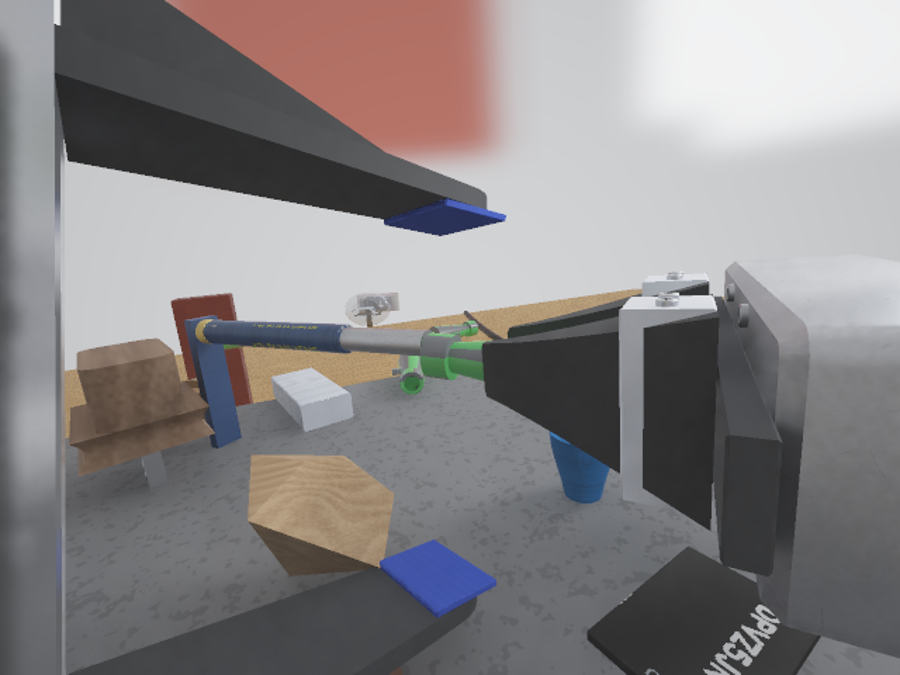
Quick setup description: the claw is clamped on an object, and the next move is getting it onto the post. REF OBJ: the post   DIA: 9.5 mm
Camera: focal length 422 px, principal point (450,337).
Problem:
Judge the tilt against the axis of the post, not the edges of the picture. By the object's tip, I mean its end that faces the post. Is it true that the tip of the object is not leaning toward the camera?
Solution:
No
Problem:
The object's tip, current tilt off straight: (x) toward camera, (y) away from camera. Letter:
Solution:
x
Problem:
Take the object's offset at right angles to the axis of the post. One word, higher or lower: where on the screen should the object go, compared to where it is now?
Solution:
higher
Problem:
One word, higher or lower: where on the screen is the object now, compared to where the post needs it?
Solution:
lower
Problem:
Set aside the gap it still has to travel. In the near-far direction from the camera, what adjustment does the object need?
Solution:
Move it farther from the camera.
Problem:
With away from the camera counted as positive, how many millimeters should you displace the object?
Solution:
2 mm
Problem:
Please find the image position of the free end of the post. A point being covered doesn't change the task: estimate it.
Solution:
(427,343)
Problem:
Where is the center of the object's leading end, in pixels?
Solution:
(430,354)
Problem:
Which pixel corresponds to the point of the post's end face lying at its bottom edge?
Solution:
(427,356)
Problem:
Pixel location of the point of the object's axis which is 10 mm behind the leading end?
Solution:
(456,357)
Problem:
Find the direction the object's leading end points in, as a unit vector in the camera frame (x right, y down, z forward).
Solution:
[-0.91, -0.08, 0.42]
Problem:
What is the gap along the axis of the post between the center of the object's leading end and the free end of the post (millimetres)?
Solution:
3
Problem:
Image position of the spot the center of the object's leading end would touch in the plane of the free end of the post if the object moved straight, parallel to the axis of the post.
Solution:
(423,354)
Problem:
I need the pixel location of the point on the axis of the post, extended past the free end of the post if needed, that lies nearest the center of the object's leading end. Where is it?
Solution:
(434,343)
